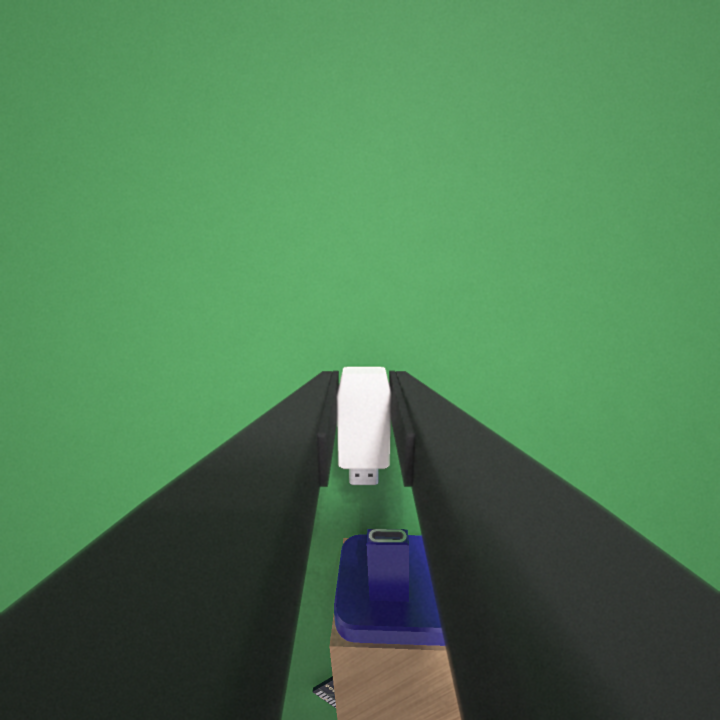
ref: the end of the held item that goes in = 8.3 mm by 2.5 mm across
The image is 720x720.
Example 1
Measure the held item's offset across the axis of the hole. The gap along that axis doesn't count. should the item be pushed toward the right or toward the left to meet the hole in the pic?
toward the right

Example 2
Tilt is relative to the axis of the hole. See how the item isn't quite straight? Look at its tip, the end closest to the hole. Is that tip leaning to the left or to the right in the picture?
Left

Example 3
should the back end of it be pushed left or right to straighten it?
left

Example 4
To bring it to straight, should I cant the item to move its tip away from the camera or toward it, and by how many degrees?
Tip away from the camera, 2°

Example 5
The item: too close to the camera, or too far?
Too far

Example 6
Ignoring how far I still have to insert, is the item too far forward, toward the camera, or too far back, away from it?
It's too far back.

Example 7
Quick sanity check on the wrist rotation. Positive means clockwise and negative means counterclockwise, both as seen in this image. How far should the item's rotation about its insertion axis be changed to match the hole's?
4°

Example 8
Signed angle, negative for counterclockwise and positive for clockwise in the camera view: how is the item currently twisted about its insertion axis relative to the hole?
-4°

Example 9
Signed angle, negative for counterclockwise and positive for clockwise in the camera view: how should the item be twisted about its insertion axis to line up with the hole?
4°
